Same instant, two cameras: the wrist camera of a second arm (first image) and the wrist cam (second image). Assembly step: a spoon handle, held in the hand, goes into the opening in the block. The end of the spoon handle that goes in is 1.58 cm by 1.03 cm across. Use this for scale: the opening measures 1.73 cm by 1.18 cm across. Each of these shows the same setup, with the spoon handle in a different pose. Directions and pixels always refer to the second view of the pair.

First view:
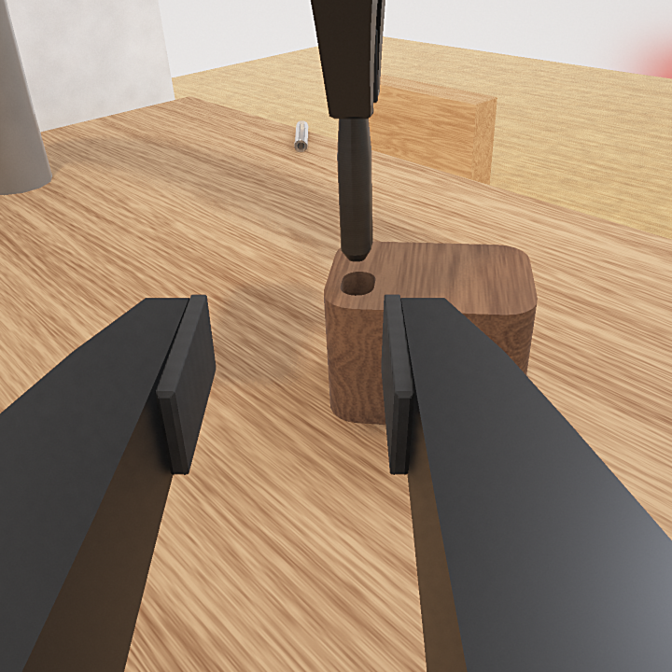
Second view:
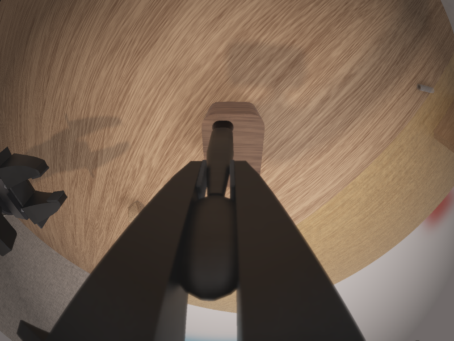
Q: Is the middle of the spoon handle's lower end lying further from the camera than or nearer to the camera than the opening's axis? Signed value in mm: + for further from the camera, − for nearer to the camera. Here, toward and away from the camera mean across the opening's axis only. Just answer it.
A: 0.0
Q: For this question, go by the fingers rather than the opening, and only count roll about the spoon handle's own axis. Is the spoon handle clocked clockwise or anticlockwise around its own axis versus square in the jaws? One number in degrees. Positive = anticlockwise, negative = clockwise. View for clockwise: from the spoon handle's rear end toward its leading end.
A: 0
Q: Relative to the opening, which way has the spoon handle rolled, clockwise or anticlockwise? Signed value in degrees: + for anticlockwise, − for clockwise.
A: 0
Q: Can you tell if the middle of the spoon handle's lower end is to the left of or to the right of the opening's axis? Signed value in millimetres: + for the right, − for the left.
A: 0.0
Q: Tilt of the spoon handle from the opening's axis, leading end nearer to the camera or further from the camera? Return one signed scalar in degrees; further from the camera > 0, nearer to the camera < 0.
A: 0
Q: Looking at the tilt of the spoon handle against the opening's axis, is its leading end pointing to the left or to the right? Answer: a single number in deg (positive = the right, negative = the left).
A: 0

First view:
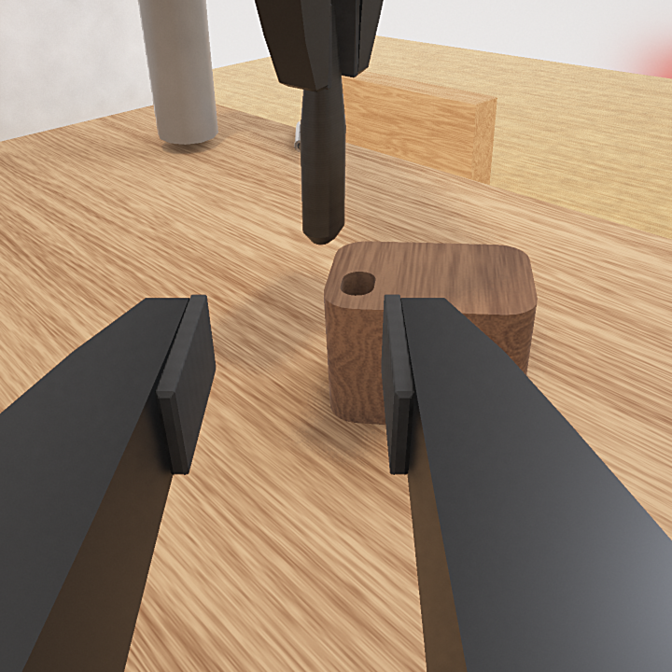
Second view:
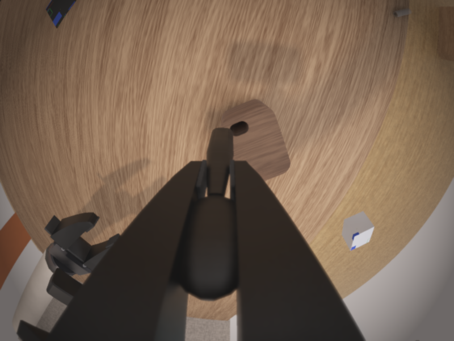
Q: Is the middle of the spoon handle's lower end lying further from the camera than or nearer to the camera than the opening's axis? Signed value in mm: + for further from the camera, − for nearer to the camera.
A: -4.7
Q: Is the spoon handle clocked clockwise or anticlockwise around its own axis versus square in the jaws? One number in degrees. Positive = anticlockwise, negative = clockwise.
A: -1
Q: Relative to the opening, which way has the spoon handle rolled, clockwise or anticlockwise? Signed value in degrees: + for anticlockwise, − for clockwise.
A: -25
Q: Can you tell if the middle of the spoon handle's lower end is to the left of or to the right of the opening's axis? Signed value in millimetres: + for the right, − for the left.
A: -13.6
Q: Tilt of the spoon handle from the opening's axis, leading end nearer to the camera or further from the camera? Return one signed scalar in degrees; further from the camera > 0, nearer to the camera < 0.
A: -4
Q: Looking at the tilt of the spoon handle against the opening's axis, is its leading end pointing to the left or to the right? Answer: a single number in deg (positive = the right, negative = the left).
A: 1

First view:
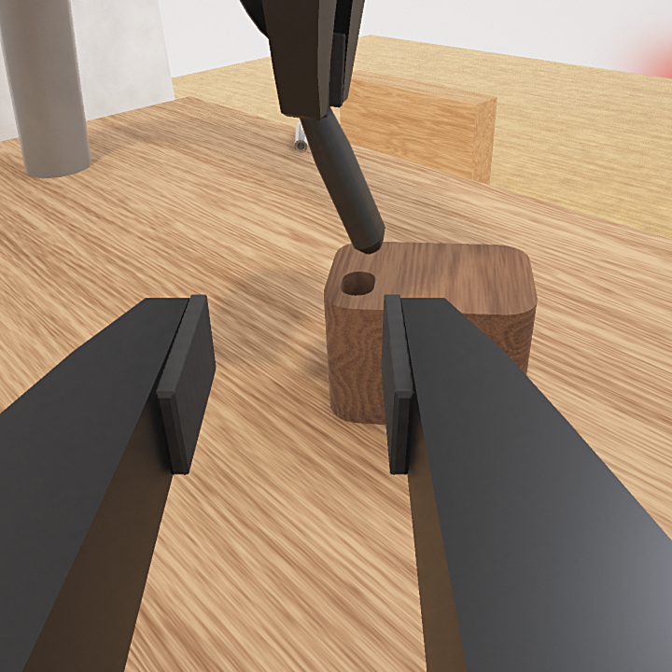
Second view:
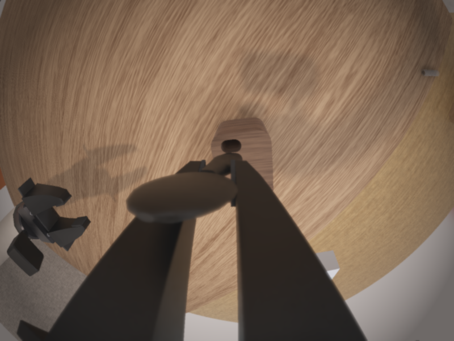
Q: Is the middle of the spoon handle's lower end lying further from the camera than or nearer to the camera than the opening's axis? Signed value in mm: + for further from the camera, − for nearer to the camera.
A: 5.1
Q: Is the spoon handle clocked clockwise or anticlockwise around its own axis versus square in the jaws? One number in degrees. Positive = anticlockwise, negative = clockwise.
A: -2
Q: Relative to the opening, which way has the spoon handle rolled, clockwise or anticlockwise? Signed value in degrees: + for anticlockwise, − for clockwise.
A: -9
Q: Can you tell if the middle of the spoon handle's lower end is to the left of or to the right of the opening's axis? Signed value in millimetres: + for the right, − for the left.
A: 2.7
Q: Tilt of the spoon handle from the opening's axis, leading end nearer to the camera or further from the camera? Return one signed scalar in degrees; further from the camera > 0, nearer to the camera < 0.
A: 19
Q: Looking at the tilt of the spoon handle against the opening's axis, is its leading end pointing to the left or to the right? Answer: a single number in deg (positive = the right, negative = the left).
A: 8

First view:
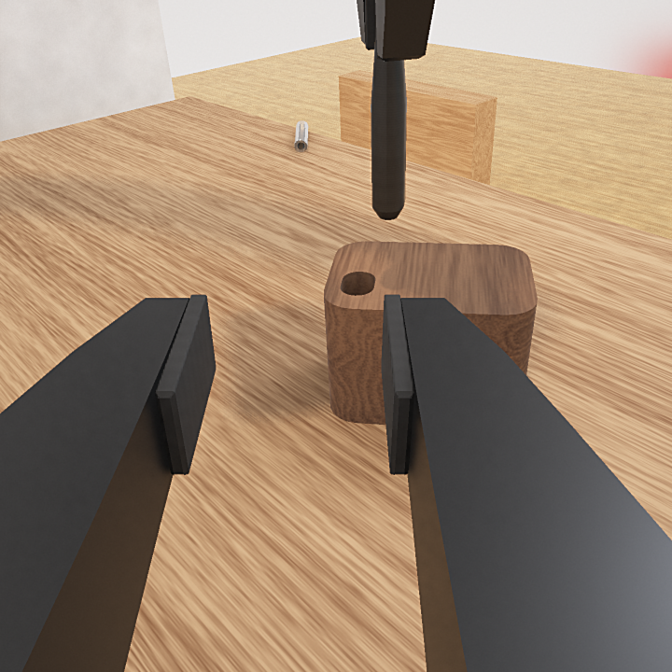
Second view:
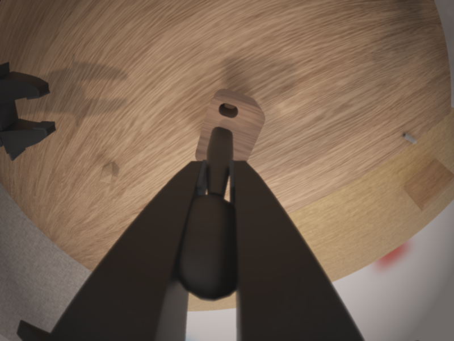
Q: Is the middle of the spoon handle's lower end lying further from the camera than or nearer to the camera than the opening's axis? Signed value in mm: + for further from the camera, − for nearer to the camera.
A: 10.3
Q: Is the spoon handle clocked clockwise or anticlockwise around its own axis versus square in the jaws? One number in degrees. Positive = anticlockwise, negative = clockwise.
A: -19
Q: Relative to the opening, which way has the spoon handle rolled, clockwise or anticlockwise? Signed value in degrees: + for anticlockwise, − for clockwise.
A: 0
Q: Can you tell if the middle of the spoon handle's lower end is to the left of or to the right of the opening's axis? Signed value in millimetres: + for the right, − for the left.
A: -3.4
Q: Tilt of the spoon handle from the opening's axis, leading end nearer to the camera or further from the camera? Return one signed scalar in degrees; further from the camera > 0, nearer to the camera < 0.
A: 0
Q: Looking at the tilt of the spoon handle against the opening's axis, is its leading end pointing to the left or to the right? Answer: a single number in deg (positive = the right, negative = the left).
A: 0

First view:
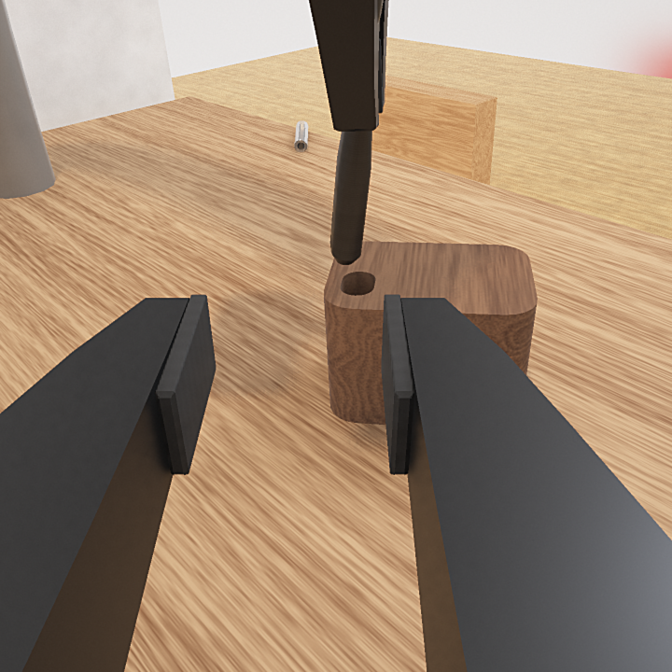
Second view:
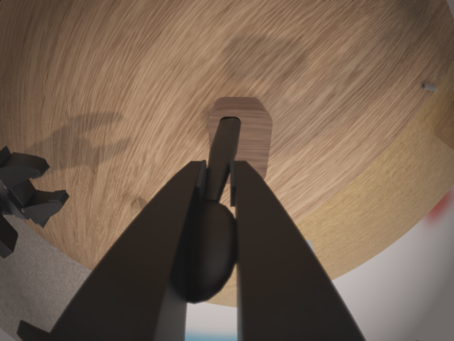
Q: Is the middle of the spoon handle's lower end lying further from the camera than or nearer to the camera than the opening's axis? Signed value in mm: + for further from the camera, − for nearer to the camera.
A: -4.4
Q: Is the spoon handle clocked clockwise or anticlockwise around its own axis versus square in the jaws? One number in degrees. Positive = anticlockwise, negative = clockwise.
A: 13
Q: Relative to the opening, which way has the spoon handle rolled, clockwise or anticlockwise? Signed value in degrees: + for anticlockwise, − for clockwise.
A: 13
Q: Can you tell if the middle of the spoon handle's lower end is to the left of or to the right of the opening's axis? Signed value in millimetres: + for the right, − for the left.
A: 0.2
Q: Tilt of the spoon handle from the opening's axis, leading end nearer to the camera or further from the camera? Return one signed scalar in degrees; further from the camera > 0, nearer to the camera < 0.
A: -8
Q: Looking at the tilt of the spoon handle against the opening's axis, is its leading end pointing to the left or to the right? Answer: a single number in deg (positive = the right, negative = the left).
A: 7

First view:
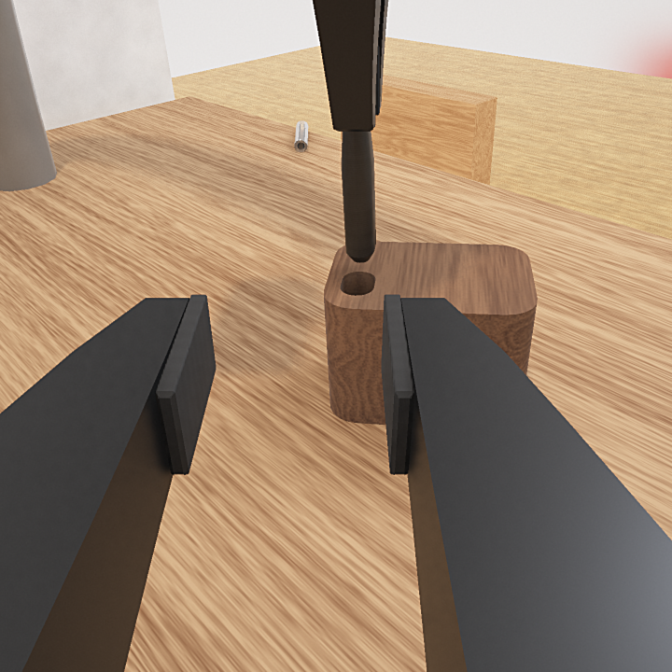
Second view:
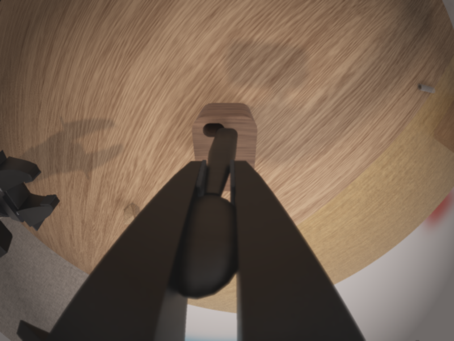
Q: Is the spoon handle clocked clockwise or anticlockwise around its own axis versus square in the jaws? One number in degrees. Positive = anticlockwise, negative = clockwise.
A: 0
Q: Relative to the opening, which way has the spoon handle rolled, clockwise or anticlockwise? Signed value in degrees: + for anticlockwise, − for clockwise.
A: 0
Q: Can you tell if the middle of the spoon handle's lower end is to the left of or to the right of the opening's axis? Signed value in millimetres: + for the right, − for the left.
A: 10.6
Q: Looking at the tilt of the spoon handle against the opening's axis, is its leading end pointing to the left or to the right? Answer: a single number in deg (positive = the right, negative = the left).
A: 4
